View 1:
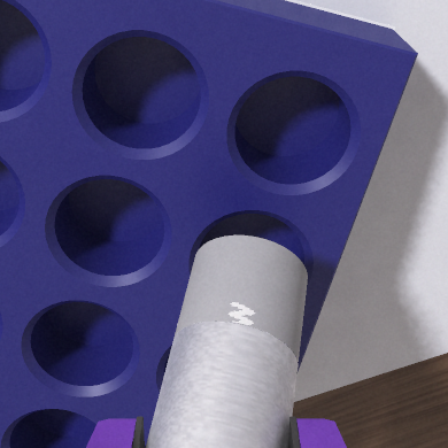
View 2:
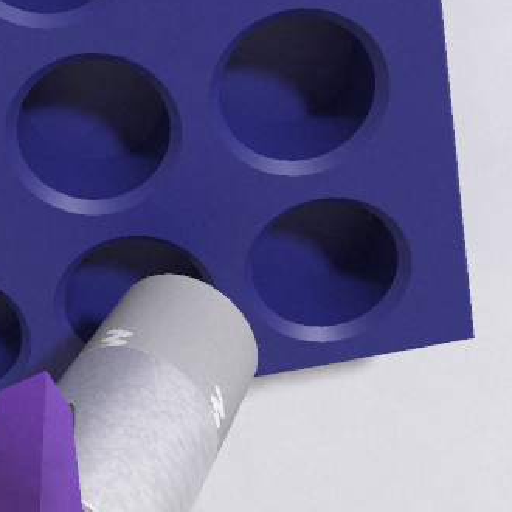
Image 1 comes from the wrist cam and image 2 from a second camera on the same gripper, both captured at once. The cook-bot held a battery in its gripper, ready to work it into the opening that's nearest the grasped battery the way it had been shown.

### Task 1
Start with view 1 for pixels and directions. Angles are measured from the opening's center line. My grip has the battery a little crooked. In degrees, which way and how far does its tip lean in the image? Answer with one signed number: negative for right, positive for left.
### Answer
-13°
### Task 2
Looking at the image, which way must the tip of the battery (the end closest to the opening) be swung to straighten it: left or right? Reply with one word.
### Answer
left
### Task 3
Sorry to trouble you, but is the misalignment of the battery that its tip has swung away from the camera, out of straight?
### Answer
No
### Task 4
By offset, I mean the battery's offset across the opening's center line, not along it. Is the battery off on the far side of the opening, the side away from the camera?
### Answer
No
